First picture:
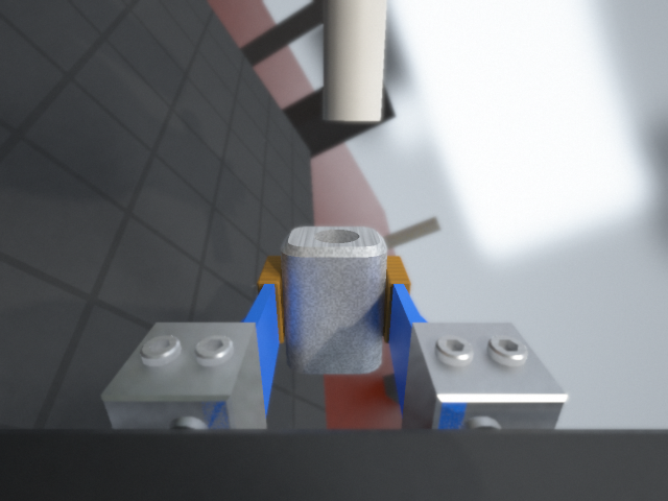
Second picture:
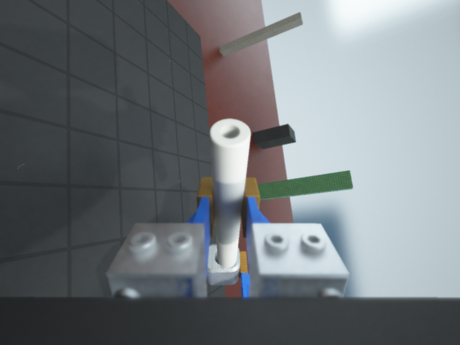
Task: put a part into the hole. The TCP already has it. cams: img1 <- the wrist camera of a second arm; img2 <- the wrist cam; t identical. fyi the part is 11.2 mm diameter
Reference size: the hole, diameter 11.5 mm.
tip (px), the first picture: (351, 120)
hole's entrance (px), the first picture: (336, 235)
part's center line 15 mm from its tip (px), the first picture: (354, 31)
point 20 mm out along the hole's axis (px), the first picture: (336, 153)
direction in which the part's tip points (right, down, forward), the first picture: [-0.01, 0.93, 0.36]
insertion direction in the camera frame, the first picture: [0.00, 0.94, 0.34]
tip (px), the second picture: (226, 258)
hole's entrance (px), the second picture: (222, 256)
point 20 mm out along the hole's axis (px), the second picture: (222, 245)
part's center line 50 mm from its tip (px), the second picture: (227, 219)
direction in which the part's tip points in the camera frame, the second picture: [-0.02, 0.62, 0.79]
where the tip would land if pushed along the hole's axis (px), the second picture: (226, 272)
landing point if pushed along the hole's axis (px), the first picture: (349, 251)
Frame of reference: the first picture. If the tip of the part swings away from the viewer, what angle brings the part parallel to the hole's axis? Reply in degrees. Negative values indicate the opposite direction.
-1
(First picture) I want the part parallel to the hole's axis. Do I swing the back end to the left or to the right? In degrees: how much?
left, 1°
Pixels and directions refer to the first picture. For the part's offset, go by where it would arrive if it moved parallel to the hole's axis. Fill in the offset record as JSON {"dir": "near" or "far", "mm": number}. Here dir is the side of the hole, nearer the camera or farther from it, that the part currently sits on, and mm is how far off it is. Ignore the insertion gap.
{"dir": "near", "mm": 11.0}
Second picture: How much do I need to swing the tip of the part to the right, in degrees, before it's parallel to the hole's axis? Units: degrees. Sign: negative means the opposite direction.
1
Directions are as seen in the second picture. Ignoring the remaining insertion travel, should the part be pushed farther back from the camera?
Yes.
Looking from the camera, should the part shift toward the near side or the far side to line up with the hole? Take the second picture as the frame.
Far side
